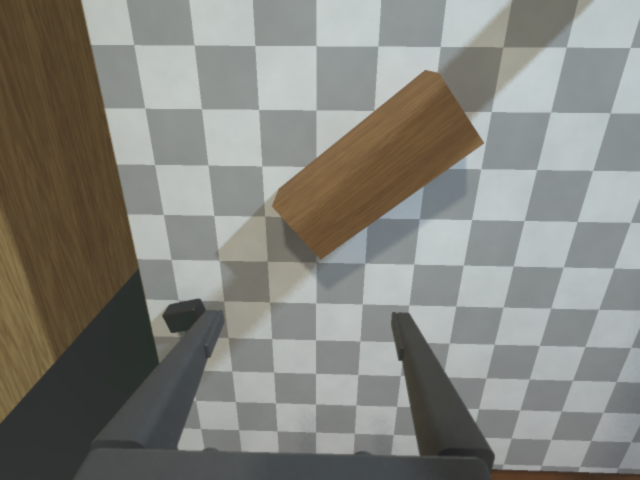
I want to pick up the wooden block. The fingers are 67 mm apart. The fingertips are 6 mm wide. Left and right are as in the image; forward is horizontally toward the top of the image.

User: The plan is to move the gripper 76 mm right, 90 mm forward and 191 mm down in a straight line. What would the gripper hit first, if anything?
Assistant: Nothing
